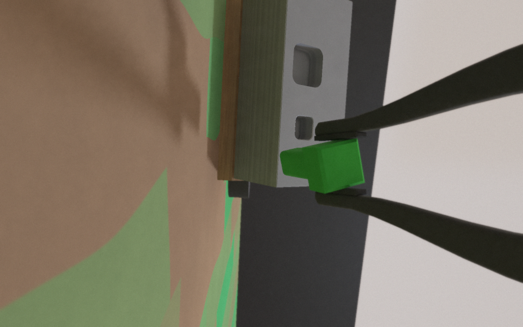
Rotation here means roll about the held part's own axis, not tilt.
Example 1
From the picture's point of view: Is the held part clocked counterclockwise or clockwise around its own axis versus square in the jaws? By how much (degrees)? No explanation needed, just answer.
12 degrees counterclockwise
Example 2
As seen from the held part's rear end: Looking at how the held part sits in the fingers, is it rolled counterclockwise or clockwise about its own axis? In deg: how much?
12 degrees counterclockwise
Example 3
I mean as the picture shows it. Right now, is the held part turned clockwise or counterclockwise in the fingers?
counterclockwise
